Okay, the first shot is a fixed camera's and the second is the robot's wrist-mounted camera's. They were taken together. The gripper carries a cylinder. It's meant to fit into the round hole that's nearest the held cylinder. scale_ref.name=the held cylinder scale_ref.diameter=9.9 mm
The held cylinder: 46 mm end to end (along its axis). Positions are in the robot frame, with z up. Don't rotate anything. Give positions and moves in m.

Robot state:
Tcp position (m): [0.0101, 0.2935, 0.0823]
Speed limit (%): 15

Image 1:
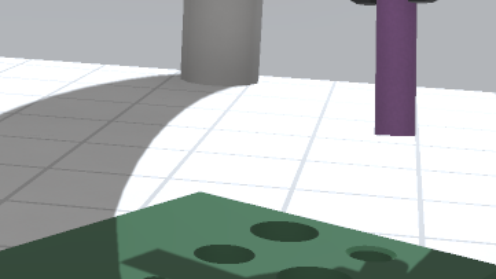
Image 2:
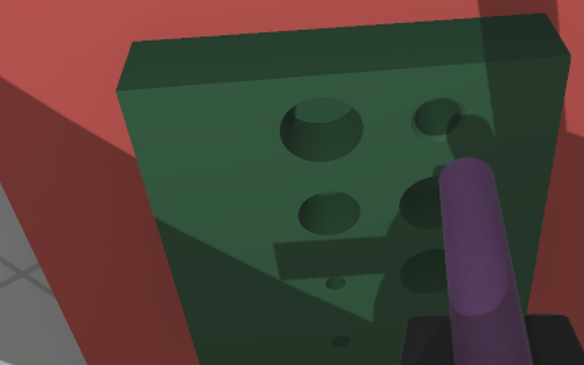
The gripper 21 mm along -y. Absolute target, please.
[0.0101, 0.2725, 0.0823]

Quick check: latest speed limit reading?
15%
